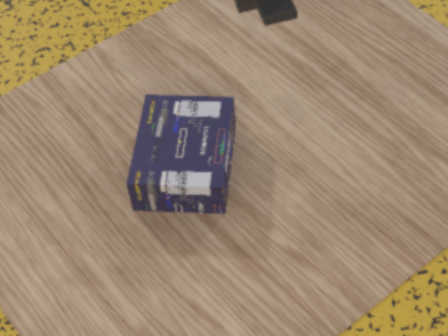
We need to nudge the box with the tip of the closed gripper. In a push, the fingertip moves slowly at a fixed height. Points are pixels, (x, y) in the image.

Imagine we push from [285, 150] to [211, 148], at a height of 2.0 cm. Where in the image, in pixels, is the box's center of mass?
[184, 152]

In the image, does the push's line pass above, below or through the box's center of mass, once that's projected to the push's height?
Through it

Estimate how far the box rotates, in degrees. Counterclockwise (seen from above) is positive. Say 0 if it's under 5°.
0
